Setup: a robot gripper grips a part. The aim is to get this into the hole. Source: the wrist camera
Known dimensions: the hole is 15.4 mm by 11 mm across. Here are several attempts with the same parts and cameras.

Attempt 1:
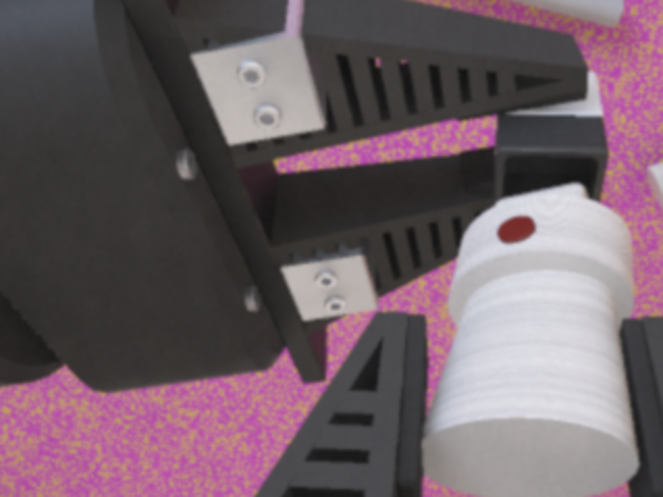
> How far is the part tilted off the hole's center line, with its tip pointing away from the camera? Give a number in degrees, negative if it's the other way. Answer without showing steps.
6

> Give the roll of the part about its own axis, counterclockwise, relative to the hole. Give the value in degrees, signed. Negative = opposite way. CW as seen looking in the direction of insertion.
22

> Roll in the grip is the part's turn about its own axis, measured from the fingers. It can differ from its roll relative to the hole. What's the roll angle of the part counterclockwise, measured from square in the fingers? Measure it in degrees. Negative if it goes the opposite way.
21
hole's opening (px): [549, 182]

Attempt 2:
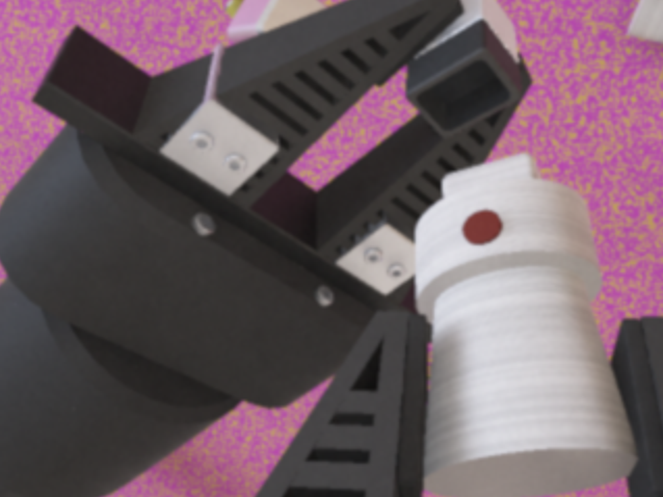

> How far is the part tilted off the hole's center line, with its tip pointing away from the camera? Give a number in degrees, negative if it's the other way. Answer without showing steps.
-3

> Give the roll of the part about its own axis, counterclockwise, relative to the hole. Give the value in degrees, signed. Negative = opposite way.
-15

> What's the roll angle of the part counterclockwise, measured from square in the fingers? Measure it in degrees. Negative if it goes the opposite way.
19
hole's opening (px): [463, 97]

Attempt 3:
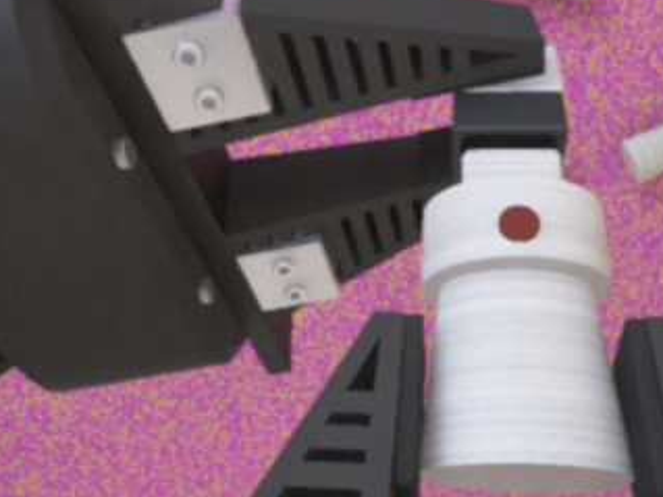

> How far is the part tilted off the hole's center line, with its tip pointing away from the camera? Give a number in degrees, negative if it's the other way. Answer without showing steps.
-12

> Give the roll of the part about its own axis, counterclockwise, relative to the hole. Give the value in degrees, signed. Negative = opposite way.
0

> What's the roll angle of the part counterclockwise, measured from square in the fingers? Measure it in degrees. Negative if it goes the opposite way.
0
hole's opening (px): [507, 161]

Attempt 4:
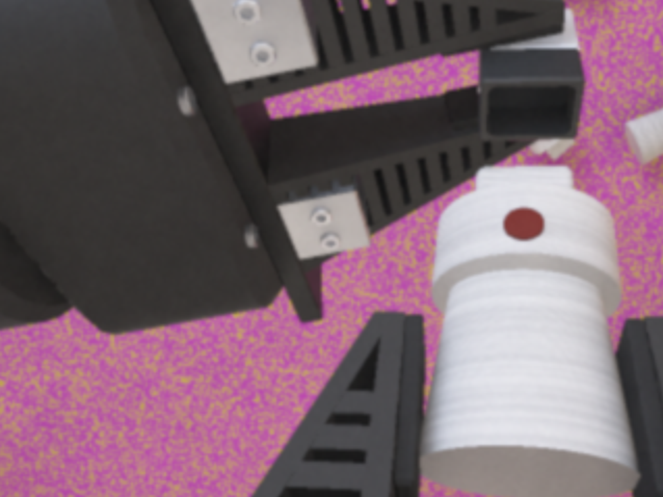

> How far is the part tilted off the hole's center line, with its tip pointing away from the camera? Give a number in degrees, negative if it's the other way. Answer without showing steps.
-2

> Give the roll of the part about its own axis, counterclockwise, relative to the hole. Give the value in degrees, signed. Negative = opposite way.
4

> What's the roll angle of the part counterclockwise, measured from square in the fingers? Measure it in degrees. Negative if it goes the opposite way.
4
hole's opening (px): [530, 111]

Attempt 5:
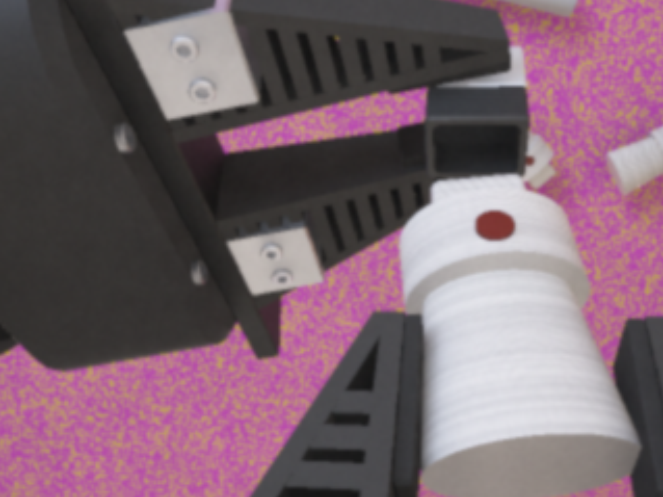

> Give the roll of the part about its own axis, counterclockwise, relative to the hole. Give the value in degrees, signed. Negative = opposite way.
0

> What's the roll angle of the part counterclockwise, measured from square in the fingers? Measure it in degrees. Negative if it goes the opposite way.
0
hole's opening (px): [476, 149]

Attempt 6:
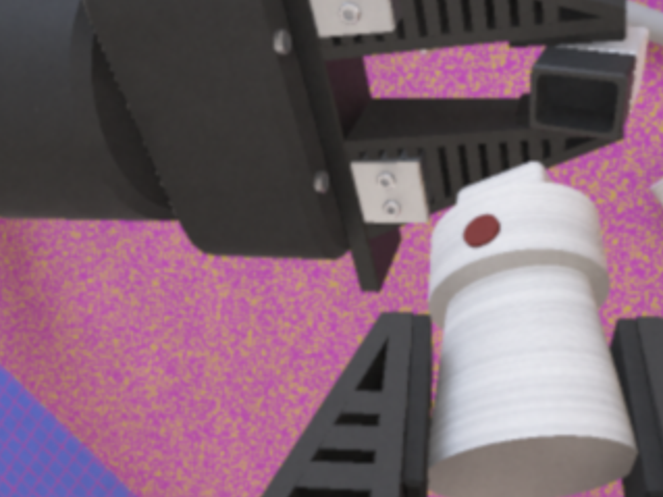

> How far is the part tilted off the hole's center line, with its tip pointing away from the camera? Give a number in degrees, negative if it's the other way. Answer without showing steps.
-2

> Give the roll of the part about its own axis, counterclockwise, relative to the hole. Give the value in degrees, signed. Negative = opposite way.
26

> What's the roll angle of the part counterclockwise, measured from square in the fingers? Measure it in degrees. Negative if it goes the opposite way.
28
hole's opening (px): [575, 103]

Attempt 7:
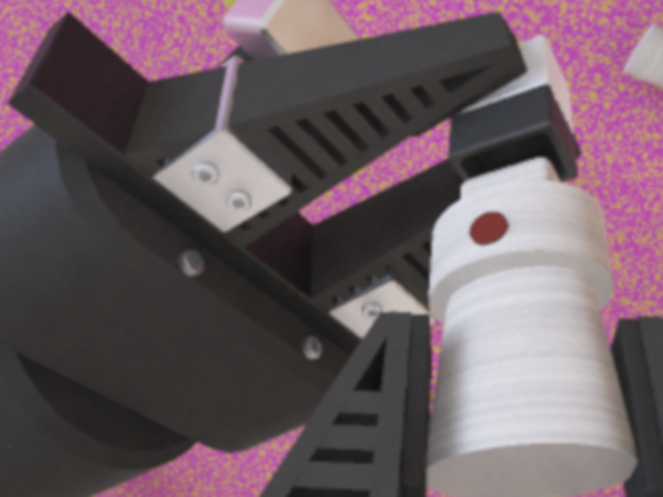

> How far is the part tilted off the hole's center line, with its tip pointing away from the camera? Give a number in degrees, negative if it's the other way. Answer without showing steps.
0

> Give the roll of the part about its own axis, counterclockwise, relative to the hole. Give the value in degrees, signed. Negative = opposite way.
0

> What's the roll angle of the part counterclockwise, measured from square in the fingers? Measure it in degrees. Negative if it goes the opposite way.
25
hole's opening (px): [513, 168]

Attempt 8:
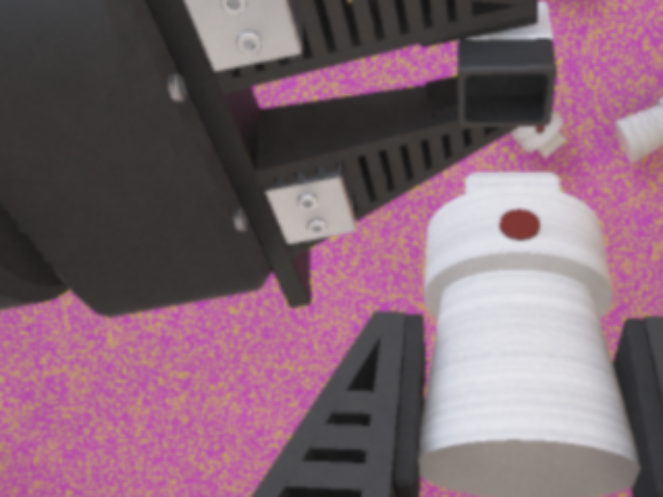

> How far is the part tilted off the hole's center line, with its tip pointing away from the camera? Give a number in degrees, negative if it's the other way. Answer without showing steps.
0

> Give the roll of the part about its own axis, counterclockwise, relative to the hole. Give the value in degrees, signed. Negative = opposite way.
0

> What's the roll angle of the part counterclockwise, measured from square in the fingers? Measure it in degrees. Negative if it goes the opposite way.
0
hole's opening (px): [505, 98]
